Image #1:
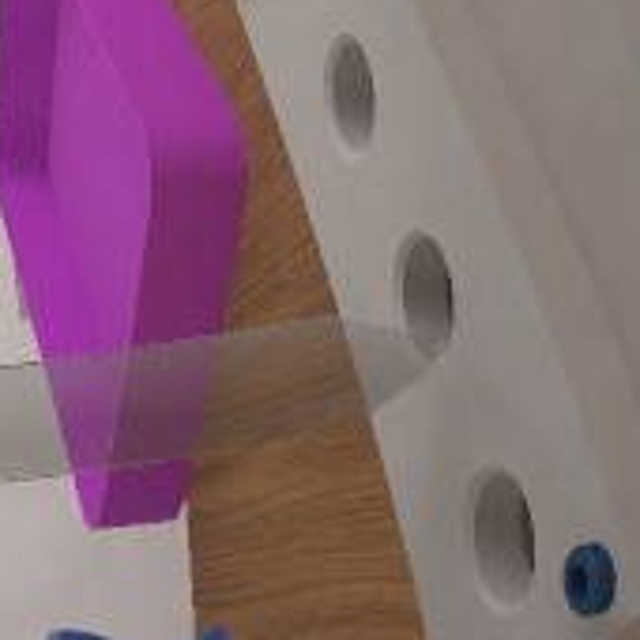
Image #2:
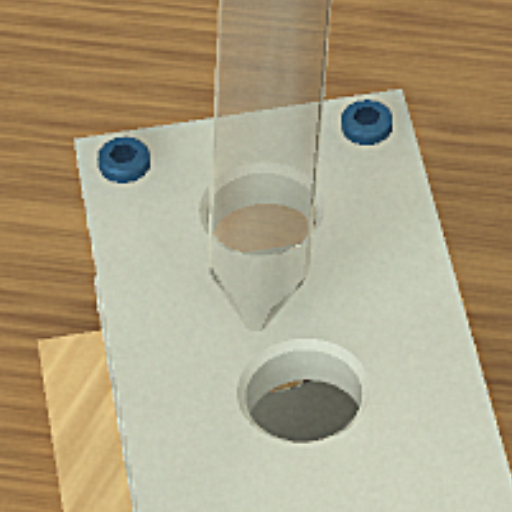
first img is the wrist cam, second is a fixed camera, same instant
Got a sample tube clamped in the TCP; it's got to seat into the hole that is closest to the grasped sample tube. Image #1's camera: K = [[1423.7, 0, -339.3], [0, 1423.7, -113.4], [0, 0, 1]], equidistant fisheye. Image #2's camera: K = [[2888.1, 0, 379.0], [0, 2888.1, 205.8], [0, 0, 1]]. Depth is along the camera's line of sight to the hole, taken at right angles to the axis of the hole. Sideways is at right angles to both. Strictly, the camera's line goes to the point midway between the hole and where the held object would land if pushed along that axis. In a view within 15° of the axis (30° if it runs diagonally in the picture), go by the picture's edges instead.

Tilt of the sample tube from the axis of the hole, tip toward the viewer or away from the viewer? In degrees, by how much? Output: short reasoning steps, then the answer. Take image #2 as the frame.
If it were straight, the sample tube would be seen about 40° from end-on
It's seen about 41° from end-on
Its back end leans 41 - 40 = 1° away from the viewer, so its tip points toward the viewer
Answer: Toward, 1°
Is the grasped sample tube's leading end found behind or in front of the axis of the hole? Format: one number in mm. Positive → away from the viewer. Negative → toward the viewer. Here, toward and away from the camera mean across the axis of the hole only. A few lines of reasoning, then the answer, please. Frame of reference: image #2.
Image #2: tip at (255, 322), hole at (303, 390)
Image #1: tip at (432, 353), hole at (421, 300)
Let g be the gap along the axis, d the offset away from image #2's camera, and s the offset to the right in image #2
s ≈ -5.0 mm
In image #2 it looks 8.1 mm out along the axis: 0.62 g + 0.78 d + 0.01 s = 8.1
In image #1 it looks -0.7 mm out along the axis: 0.9 g - 0.17 d + 0.41 s = -0.7
Solving: g = 3.0 mm, d = 8.0 mm
Answer: 8.0
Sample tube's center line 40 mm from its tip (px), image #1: (48, 418)
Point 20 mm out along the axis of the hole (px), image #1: (250, 322)
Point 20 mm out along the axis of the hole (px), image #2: (296, 275)
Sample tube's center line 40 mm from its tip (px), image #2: (270, 72)
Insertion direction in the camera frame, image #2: [0.02, 0.67, 0.74]
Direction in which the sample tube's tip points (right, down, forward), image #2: [-0.07, 0.68, 0.73]
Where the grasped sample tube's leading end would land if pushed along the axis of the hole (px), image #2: (256, 338)
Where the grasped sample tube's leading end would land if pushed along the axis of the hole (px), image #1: (458, 349)
